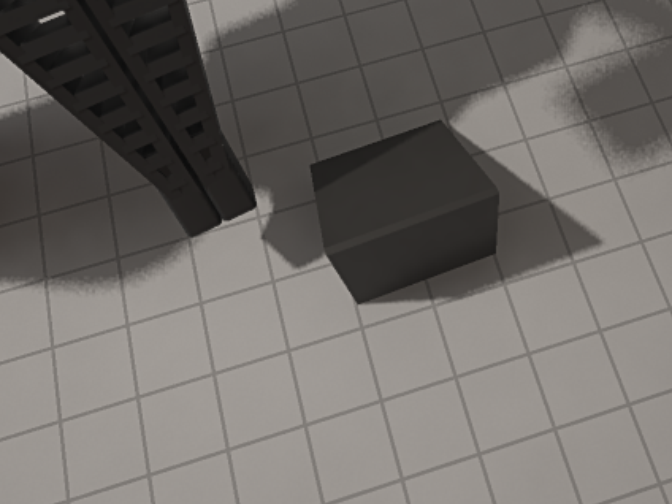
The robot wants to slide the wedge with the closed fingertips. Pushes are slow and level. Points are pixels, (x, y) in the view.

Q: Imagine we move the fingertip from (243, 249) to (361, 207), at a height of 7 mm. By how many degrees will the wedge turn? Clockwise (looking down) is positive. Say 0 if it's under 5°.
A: 13
